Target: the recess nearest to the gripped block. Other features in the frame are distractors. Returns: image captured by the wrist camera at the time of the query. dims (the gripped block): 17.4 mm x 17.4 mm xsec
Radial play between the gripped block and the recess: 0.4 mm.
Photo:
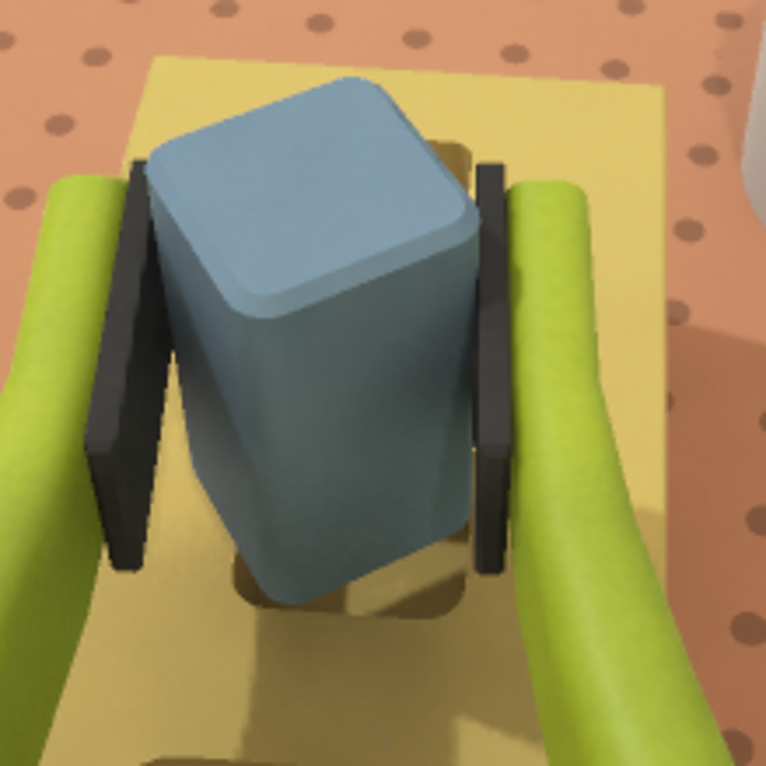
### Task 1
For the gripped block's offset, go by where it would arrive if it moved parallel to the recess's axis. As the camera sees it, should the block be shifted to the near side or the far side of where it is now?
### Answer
the far side
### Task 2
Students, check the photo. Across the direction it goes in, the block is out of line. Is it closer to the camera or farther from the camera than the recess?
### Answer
Closer
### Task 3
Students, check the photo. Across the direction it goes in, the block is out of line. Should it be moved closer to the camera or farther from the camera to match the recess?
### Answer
Farther
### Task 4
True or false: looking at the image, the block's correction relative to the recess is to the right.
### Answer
True
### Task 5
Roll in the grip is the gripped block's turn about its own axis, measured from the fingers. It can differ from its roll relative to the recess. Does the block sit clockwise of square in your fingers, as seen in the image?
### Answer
No
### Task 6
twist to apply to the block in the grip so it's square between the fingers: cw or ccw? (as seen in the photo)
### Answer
cw
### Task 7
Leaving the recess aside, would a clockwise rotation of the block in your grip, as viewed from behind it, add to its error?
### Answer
No
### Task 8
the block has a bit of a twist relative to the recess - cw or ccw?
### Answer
ccw
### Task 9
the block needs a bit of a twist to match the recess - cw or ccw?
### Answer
cw
